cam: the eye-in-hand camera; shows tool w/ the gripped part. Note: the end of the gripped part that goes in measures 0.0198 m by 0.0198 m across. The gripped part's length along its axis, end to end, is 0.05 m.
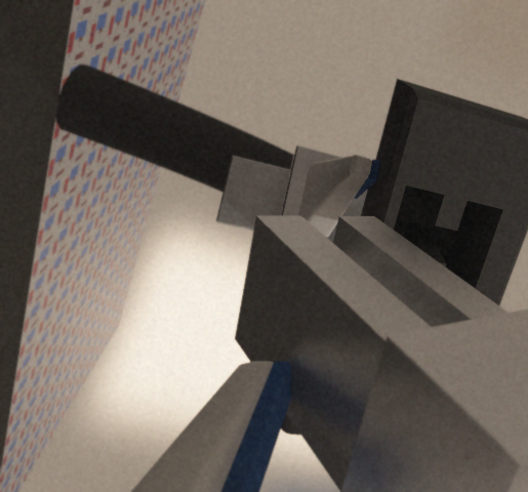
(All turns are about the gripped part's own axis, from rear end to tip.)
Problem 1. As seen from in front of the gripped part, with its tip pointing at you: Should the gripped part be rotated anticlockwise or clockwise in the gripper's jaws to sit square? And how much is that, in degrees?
clockwise, 22 degrees
